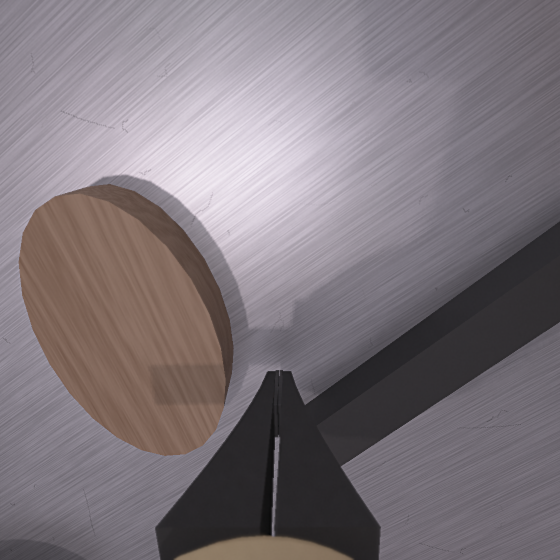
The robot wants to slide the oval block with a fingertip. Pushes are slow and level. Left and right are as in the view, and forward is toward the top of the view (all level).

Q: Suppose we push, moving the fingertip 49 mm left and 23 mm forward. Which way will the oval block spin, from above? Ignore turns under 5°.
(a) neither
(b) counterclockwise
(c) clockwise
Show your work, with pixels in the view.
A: The push goes from (279, 384) to (151, 330).
In the view, it goes mostly left.
The center of mass is at (138, 324).
The push's line passes through the center of mass.
Pushing left, through the center of mass, slides it with almost no turn.
Answer: a
